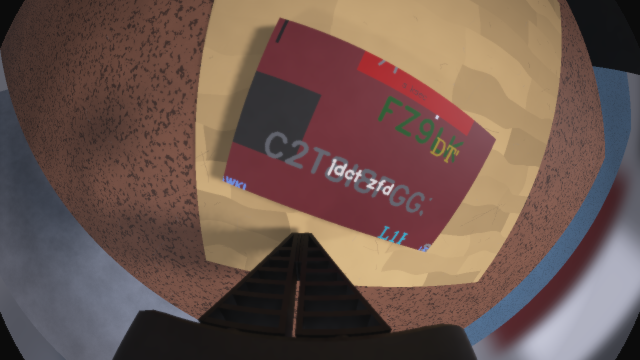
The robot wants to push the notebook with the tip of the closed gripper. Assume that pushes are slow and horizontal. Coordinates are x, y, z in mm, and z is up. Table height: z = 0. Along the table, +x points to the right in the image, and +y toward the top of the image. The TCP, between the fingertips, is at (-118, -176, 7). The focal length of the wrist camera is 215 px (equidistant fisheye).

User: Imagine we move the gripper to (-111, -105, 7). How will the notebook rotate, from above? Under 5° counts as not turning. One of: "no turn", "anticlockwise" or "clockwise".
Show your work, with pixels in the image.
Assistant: The push goes from (302, 242) to (311, 120).
In the image, it goes mostly up.
The center of mass is at (372, 152).
The push's line passes left of the center of mass.
Pushing up, left of the center of mass, turns it clockwise.
Answer: clockwise

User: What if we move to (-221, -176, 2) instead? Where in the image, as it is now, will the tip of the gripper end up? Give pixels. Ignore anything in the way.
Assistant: (167, 228)

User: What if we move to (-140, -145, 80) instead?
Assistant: (205, 315)

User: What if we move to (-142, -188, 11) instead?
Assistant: (265, 260)

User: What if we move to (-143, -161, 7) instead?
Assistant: (258, 221)
